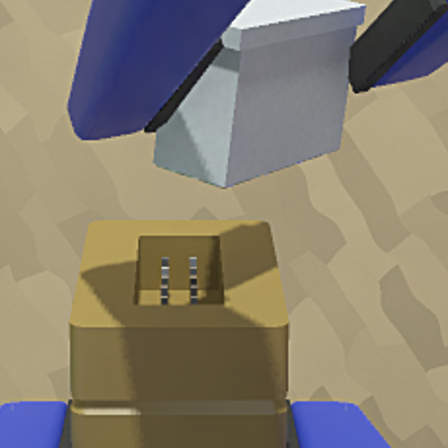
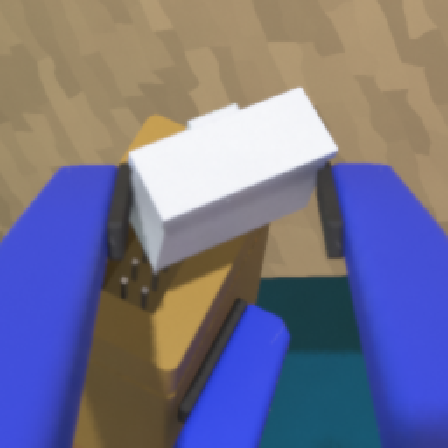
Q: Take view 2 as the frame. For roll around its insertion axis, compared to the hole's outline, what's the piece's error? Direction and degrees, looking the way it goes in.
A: Clockwise 37°
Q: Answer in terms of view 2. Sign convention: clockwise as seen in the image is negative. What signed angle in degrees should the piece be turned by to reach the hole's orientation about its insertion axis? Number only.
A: 37
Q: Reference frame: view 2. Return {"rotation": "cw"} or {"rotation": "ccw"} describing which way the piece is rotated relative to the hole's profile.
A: {"rotation": "cw"}
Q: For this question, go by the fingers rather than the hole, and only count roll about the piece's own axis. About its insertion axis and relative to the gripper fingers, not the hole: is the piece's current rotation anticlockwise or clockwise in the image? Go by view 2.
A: anticlockwise
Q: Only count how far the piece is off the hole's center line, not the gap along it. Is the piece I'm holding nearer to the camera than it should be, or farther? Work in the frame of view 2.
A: It's nearer than it should be.
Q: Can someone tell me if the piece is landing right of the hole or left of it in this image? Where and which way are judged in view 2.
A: It's landing right of it.
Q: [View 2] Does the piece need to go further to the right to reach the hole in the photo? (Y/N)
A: N
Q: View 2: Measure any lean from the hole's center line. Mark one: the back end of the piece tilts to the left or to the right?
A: right
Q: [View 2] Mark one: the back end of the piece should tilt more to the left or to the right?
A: left
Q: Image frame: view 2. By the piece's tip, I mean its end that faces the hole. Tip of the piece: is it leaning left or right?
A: Left.
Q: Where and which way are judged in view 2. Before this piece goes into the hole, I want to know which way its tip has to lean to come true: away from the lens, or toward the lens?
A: Toward the lens
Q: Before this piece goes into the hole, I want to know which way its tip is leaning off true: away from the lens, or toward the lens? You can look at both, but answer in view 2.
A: Away from the lens
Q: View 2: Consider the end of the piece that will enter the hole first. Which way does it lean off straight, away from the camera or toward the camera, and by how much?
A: Away from the camera, 5°
